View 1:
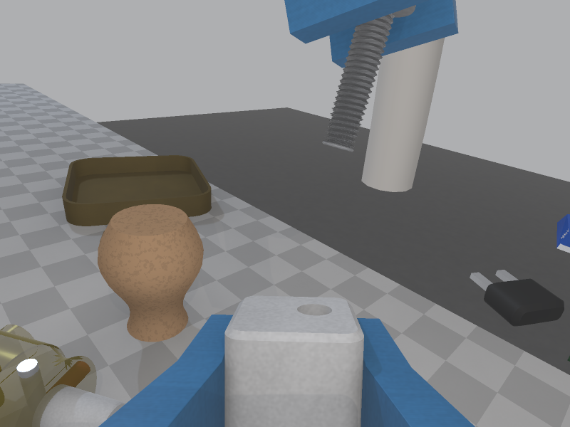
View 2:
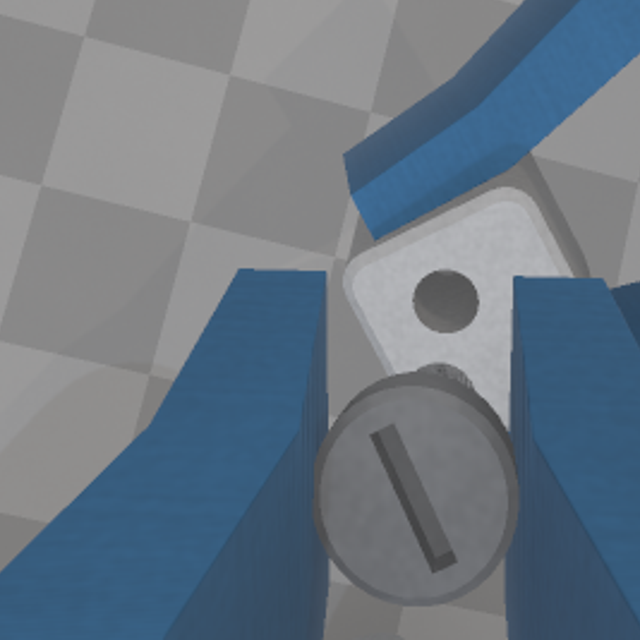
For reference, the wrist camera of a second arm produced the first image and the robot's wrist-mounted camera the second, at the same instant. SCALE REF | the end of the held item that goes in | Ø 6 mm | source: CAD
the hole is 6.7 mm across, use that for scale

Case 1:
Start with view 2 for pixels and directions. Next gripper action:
Swing the held item's tail end 2 degrees right and 16 degrees to the far side, pivoting on its leading end. Shift the held item 3.7 mm to the far side. Then slide it straight in.

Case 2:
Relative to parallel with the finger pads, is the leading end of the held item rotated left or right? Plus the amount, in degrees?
3 degrees right
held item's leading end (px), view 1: (337, 147)
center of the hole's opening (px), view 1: (314, 309)
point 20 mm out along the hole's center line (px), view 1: (316, 204)
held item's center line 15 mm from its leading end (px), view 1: (363, 61)
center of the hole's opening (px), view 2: (445, 301)
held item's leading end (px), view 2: (439, 401)
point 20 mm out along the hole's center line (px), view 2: (443, 388)
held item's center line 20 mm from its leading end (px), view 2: (424, 456)
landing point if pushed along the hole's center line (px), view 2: (444, 266)
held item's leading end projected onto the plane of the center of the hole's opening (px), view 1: (332, 312)
